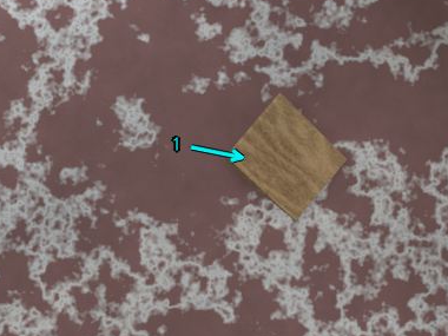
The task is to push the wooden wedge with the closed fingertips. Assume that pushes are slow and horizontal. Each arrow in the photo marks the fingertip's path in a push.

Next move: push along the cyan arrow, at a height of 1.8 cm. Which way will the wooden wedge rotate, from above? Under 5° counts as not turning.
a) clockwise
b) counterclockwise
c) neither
b
